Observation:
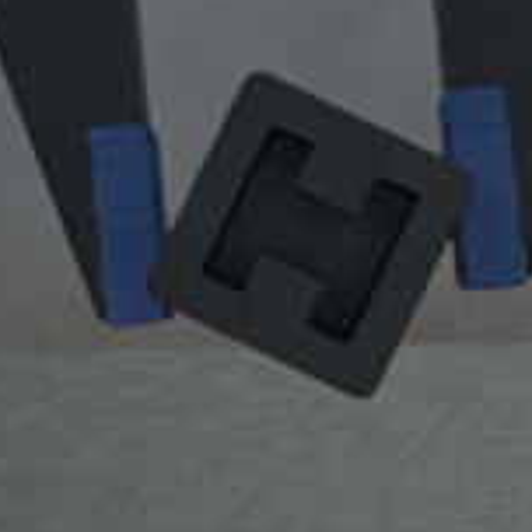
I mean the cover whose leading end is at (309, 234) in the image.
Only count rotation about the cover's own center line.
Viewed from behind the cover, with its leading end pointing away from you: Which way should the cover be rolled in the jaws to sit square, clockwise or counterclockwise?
clockwise
